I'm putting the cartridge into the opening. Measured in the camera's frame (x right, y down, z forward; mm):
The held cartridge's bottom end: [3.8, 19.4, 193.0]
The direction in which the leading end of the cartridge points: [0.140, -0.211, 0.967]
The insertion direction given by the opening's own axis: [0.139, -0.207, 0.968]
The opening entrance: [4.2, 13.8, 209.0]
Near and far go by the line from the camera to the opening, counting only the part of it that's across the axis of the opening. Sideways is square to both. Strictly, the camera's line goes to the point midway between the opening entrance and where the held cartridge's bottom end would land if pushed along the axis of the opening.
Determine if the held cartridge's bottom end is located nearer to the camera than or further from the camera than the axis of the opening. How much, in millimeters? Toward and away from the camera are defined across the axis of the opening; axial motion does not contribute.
Further, 1.3 mm
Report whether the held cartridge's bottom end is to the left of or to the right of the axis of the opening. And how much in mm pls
Right, 2.6 mm
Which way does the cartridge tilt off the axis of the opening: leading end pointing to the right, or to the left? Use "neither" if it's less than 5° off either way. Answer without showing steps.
neither
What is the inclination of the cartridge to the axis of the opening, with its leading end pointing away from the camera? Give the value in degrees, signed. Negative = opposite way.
0
